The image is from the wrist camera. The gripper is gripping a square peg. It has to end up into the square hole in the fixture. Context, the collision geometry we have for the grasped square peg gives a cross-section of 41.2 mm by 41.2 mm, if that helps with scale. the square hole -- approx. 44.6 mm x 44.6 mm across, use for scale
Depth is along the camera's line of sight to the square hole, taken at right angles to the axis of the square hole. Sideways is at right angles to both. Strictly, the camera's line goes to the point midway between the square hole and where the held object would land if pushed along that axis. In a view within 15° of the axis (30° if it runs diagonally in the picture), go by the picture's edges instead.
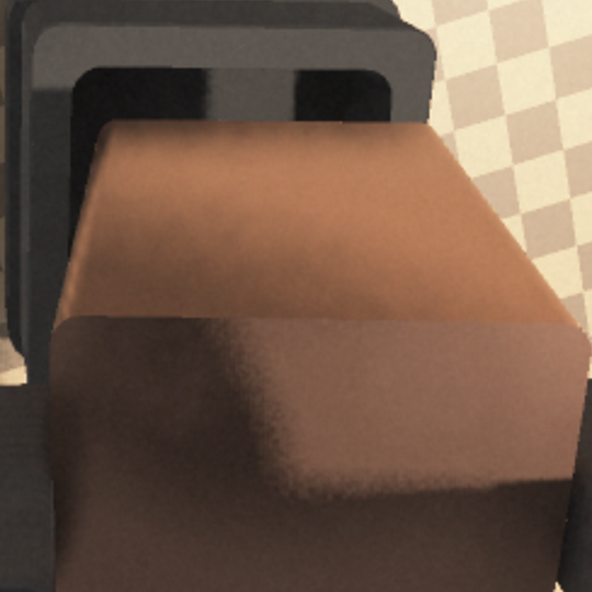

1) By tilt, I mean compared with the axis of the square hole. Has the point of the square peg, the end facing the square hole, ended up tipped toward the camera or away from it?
Away from it
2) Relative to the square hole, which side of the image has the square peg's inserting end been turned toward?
Right
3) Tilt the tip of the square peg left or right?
Left
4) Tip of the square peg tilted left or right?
Right
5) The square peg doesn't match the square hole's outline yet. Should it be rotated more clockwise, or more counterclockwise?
It should be rotated more clockwise.
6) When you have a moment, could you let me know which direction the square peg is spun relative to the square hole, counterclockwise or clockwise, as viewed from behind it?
Counterclockwise
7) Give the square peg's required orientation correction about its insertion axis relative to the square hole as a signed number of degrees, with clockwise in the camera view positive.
2°
